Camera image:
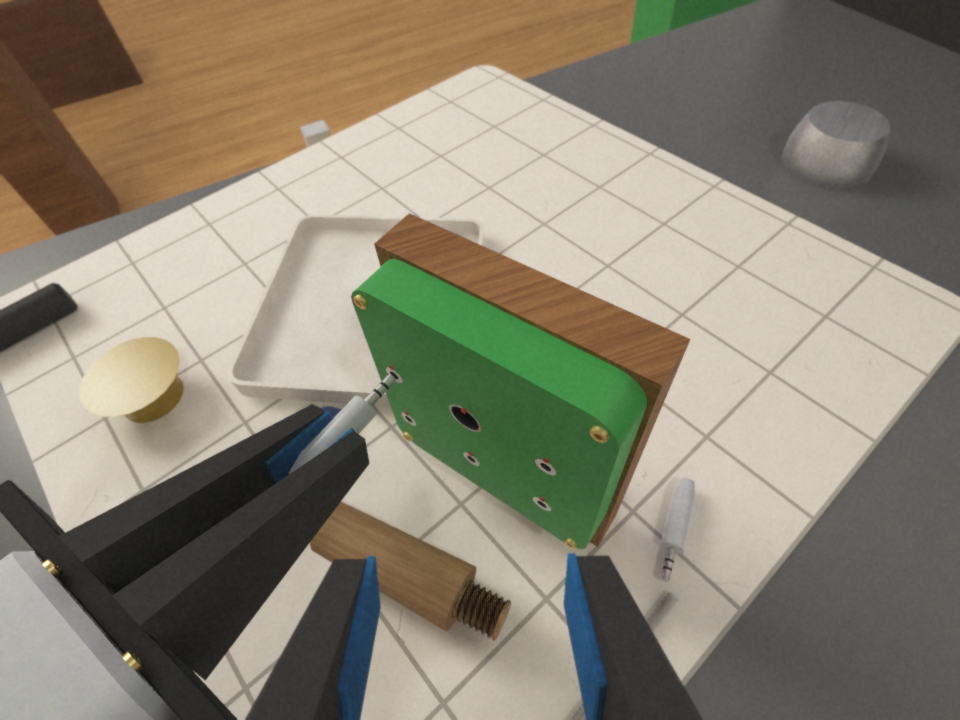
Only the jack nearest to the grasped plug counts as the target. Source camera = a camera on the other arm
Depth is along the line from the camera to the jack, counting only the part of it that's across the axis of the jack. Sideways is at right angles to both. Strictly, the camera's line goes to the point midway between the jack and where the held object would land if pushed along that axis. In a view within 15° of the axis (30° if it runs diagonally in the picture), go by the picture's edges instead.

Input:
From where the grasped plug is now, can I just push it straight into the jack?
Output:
Yes. It's lined up and straight, so slide it straight in.
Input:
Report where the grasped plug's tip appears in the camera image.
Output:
[392, 376]
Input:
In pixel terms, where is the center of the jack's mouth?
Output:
[394, 375]
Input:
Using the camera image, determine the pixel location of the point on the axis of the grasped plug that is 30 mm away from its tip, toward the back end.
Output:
[332, 441]
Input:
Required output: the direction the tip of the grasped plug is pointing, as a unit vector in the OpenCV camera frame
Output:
[0.58, -0.68, 0.45]
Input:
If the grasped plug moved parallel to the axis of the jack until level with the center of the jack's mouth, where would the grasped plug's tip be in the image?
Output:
[394, 375]
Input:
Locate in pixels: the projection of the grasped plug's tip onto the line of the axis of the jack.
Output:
[392, 377]
